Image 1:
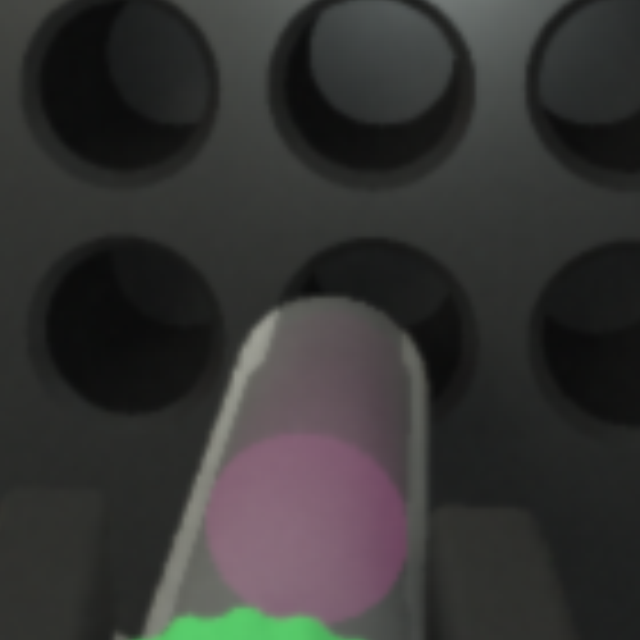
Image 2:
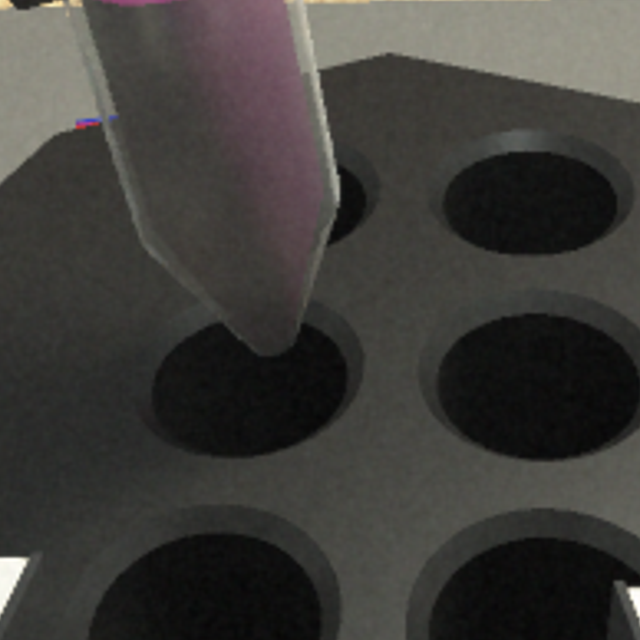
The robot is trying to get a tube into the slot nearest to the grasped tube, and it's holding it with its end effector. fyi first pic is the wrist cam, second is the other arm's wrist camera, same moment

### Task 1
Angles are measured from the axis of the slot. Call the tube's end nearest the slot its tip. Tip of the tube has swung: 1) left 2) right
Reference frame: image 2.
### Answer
2
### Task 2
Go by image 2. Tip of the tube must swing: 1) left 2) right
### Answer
1
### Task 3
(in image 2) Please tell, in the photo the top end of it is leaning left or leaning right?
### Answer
left
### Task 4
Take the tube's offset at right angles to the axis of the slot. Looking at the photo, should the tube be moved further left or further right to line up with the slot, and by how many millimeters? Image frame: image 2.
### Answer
Further left, 3.3 mm
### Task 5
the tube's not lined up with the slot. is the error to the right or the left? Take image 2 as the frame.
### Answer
to the right
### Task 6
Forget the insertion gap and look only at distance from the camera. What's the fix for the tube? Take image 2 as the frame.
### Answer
Move it toward the camera.
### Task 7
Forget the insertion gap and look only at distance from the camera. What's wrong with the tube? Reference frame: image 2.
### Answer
Too far from the camera.
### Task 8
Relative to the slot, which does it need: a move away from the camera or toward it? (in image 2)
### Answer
toward
